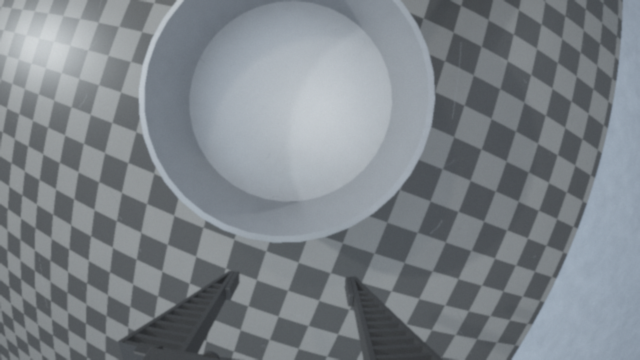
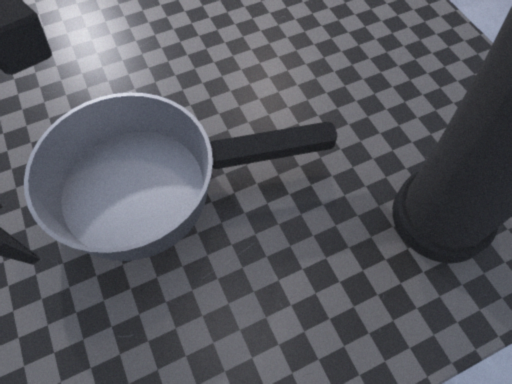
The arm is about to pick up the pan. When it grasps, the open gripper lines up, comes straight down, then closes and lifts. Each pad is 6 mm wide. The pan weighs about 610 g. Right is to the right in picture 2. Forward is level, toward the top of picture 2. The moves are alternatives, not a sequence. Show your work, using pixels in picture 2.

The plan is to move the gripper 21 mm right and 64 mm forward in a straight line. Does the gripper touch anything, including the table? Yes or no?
Path of the gripper's tip: (15, 232) to (61, 160)
Height above the table: 67 mm to 67 mm
Nothing is in the way.
Answer: No

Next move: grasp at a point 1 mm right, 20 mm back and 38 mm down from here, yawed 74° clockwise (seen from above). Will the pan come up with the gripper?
Open fingertips: (10, 301) and (56, 247)
Their height above the table: 29 mm
Way in: a finger hits the pan at (47, 233).
Answer: No
